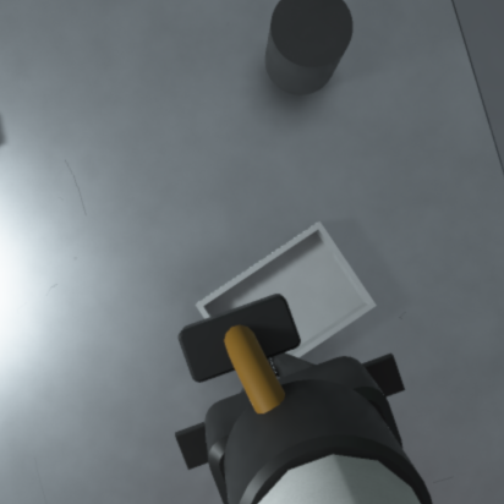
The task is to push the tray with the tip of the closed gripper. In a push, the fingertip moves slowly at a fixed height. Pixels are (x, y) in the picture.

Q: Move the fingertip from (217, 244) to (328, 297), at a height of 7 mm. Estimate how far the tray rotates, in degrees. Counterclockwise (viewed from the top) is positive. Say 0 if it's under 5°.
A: -34
